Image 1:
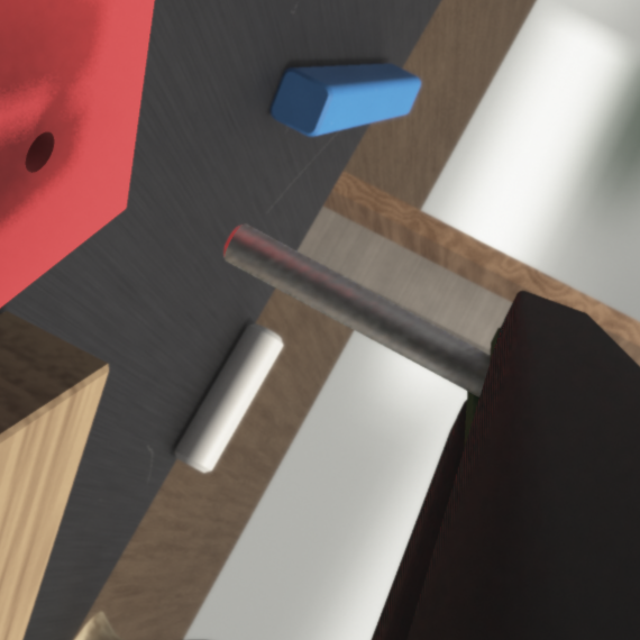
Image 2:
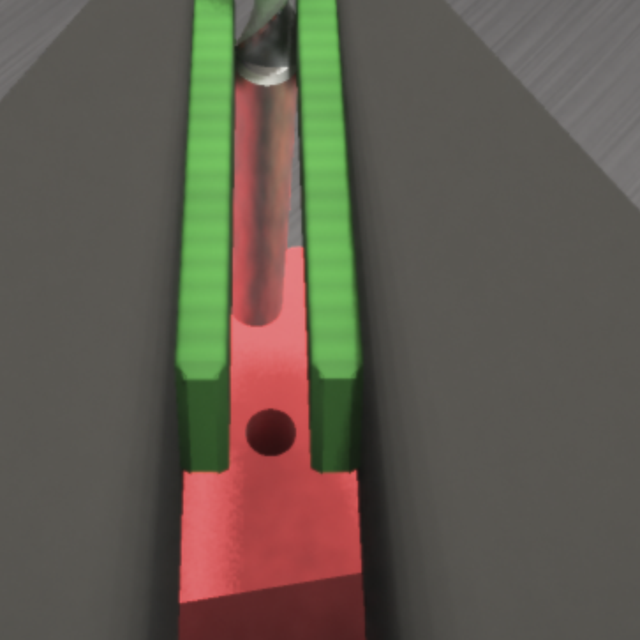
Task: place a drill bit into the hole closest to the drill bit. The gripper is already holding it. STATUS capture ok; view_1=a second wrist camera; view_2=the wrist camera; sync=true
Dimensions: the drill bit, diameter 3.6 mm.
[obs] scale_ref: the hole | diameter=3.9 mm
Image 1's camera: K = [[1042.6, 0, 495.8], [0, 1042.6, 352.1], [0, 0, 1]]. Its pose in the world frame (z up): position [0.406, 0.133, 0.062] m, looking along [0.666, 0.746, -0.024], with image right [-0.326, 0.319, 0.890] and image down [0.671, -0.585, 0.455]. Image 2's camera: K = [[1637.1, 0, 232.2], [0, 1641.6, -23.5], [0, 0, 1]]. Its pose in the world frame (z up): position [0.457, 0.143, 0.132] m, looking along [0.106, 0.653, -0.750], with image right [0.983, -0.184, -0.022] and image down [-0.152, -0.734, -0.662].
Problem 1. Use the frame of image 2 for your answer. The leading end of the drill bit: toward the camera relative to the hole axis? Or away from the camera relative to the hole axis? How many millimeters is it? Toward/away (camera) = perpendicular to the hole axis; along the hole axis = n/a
0.1 mm away
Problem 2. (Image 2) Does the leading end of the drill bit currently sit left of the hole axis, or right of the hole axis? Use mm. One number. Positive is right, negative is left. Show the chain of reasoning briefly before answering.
Leading end at (256, 306), hole at (270, 432)
Gap along the axis ≈ 18.4 mm
Pushed straight in, it lands at (258, 431)
Its miss has a component of 12.0 px left
Scale that way ≈ 13.29 px/mm
Offset = 12.0 / 13.29 = 0.9 mm
So: -0.9
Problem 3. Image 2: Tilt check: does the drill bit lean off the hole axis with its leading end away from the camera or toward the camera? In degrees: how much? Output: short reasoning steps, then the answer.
If it were straight, the drill bit would be seen about 30° from end-on
It's seen about 31° from end-on
Its back end leans 31 - 30 = 1° away from the camera, so its leading end points toward the camera
So: 1° toward
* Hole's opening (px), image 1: (40, 152)
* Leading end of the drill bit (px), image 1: (232, 240)
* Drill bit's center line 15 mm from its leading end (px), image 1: (387, 323)
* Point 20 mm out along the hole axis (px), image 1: (245, 257)
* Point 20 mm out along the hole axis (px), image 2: (269, 294)
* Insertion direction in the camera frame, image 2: [0.02, 0.66, 0.75]
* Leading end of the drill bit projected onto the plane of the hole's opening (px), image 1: (42, 143)
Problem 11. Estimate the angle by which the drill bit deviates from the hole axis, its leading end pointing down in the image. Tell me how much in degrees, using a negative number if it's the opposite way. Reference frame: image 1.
-1
